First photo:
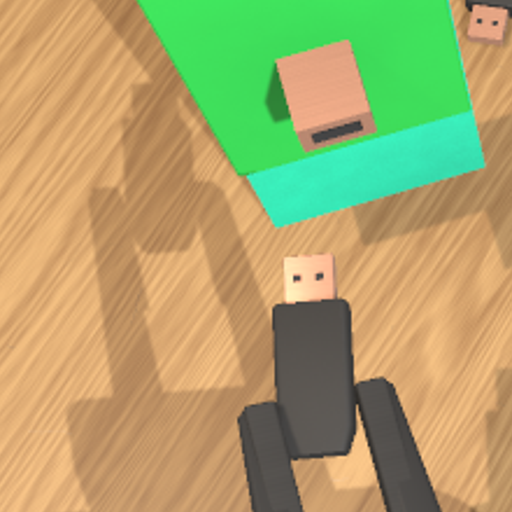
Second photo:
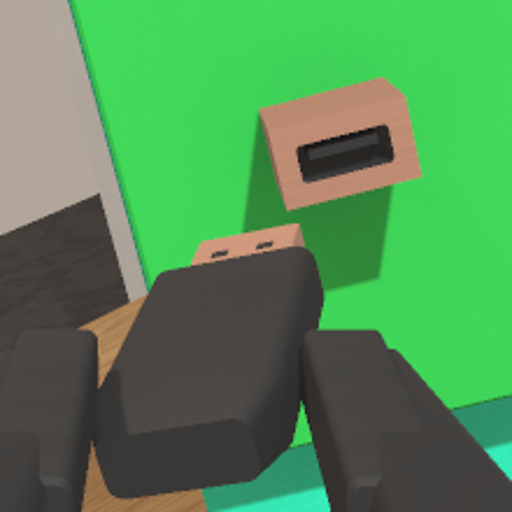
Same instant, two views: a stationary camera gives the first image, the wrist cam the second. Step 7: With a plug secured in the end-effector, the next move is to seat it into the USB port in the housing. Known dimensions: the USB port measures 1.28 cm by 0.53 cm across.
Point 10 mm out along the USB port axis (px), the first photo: (347, 167)
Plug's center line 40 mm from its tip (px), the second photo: (195, 411)
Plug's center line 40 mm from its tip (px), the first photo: (316, 418)
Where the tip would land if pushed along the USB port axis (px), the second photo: (241, 198)
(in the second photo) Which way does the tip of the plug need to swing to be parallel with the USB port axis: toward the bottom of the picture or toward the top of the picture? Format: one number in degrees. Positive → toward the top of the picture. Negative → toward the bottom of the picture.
-8
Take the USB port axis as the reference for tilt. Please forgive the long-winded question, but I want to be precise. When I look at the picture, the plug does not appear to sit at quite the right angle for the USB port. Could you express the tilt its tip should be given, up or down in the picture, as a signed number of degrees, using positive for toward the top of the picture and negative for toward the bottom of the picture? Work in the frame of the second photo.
-8°
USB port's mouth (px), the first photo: (337, 132)
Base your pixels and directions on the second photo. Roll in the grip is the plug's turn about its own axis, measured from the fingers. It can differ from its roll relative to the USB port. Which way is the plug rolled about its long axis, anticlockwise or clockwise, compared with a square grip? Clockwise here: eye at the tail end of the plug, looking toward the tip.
Anticlockwise
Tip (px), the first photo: (309, 257)
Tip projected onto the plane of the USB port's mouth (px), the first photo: (280, 153)
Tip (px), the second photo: (253, 249)
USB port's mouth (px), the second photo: (345, 154)
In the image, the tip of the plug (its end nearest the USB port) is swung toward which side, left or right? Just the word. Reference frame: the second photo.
right
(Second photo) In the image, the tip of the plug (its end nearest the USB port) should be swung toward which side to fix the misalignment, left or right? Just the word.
left
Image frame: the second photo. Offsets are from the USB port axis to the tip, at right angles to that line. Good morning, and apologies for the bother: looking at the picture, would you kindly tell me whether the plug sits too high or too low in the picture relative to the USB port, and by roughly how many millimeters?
Too low, by 6.1 mm
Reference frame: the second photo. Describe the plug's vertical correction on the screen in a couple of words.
Move it up
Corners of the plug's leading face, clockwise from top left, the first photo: (282, 256), (332, 252), (335, 258), (286, 262)
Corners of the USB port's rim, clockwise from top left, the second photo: (294, 147), (387, 123), (395, 161), (303, 184)
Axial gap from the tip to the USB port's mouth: 29.3 mm
